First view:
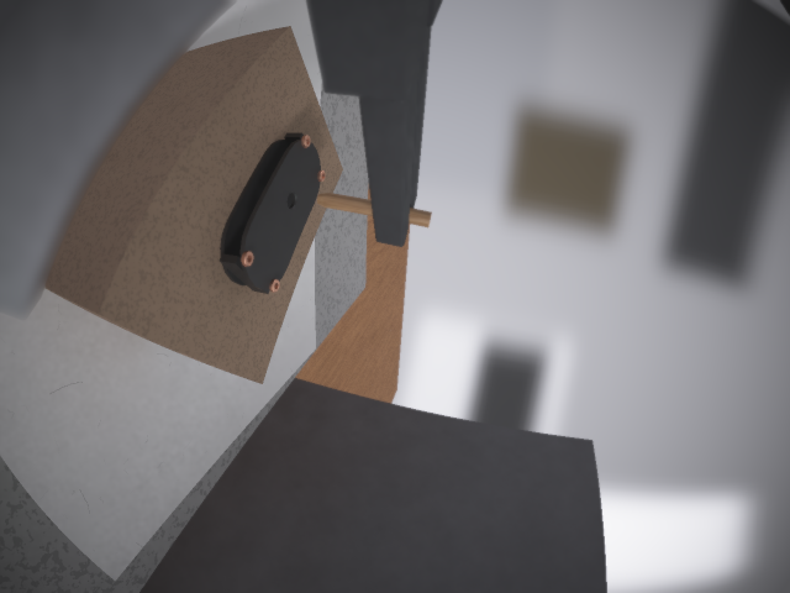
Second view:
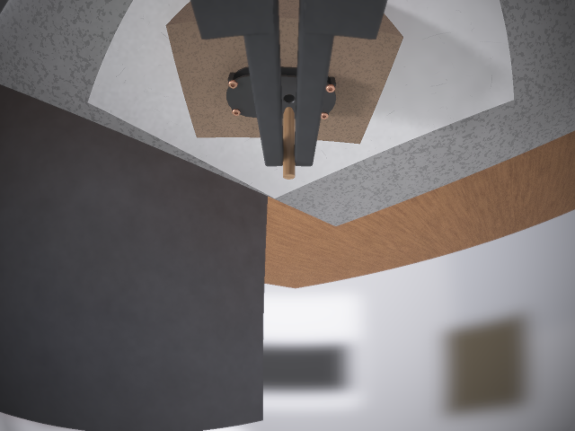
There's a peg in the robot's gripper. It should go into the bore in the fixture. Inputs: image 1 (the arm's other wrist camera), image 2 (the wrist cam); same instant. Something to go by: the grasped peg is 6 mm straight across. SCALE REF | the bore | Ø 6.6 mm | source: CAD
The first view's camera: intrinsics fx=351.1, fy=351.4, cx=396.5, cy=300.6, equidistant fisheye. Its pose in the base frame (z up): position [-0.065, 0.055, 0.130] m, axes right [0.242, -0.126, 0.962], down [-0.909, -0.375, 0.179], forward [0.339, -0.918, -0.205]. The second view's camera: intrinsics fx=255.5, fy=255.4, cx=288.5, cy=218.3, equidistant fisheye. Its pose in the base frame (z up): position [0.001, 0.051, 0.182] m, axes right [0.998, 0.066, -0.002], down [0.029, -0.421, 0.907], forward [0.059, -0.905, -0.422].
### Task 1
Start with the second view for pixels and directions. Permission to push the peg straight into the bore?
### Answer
No. Tilt the peg's rear end 8° toward the camera, pivoting on its tip. Shift the peg 3 mm away from the camera. Then slide it straight in.
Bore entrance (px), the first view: [292, 200]
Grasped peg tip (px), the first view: [318, 198]
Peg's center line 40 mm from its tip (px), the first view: [419, 217]
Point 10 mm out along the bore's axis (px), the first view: [313, 202]
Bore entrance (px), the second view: [289, 99]
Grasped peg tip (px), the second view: [288, 109]
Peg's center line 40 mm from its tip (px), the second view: [288, 169]
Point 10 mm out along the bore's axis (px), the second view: [289, 109]
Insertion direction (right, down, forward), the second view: [0.00, -0.91, 0.42]
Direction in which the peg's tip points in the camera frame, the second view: [0.00, -0.96, 0.29]
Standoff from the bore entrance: 14 mm
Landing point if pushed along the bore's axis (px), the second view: [288, 95]
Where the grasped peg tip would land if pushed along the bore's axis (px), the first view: [288, 196]
